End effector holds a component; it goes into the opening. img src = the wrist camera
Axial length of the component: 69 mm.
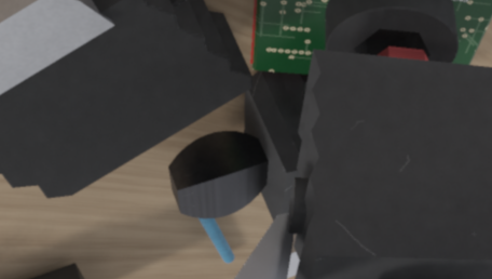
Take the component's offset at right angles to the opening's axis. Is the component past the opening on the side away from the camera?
No
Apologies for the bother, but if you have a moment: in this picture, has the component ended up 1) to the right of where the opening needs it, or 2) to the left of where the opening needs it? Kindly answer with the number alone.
1
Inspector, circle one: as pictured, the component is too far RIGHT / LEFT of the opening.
Right
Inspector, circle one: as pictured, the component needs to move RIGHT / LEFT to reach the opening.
Left
